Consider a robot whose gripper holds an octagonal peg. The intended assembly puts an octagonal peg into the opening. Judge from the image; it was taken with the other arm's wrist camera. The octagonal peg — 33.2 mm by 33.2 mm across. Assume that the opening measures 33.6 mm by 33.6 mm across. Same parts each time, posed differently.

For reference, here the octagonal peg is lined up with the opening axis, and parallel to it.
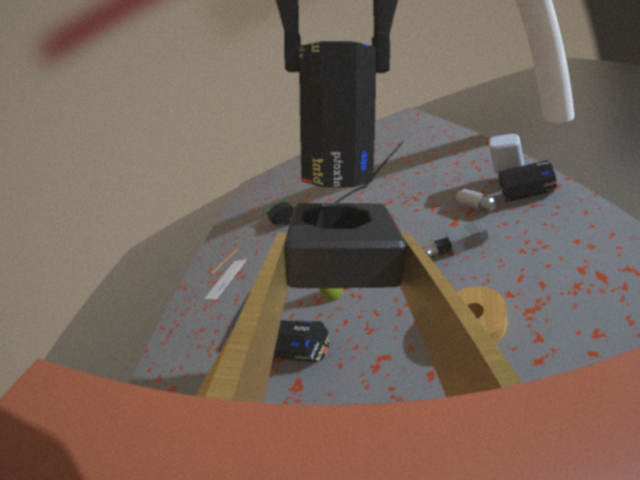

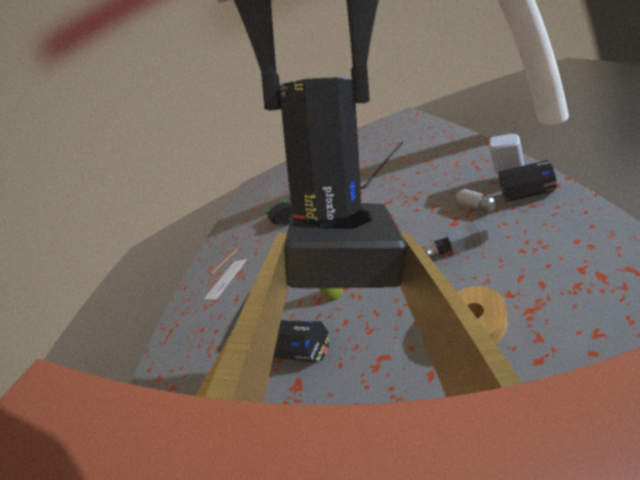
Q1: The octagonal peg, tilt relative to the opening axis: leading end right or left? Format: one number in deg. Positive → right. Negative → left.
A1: 4
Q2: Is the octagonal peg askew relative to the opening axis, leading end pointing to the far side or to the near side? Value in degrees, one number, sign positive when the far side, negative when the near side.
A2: -3
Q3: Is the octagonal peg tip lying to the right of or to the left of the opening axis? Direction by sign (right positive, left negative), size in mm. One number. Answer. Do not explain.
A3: -5.4

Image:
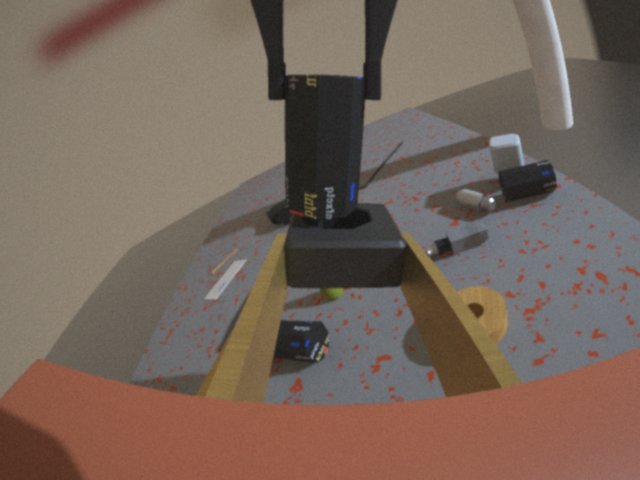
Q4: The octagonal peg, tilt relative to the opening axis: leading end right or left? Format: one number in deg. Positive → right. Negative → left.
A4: -2
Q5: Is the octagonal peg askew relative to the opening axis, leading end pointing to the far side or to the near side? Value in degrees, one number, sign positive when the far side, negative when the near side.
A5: 4
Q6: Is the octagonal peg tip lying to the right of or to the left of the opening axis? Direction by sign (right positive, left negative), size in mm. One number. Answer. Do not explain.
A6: -7.7
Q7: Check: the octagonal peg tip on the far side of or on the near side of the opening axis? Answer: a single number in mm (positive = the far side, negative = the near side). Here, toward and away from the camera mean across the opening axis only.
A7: -0.4

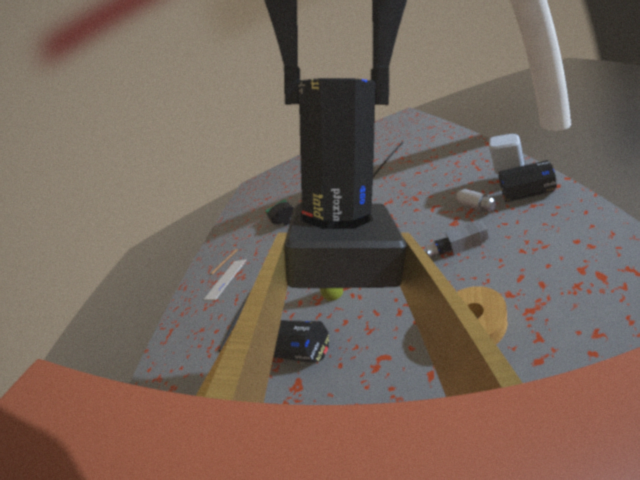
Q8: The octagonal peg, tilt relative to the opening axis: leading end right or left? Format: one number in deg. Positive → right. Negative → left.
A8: 0
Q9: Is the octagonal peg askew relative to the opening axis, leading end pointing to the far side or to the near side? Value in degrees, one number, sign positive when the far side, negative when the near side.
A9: 0
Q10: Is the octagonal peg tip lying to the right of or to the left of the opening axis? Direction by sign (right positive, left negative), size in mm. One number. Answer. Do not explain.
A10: 0.0
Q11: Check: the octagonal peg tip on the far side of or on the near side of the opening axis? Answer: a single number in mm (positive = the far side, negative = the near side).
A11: 0.0

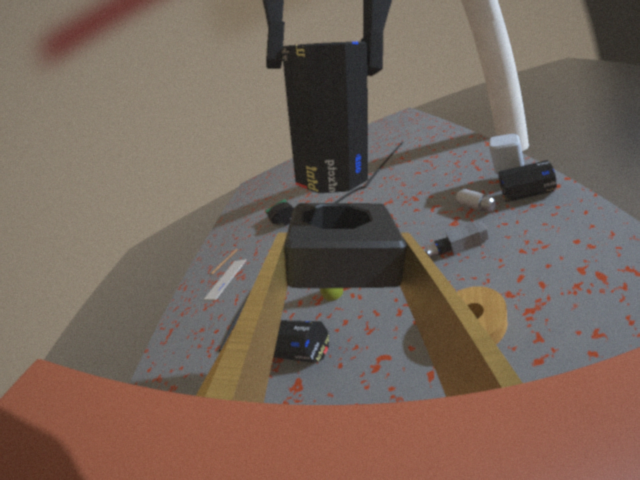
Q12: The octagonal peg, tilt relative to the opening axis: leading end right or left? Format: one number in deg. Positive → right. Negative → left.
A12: 3
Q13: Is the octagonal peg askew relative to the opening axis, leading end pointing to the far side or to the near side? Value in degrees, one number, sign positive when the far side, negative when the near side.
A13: 11
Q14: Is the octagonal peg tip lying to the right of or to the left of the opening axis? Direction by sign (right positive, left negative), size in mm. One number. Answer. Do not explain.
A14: -2.8
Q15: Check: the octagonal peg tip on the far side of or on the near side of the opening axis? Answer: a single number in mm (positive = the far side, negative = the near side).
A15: -1.2
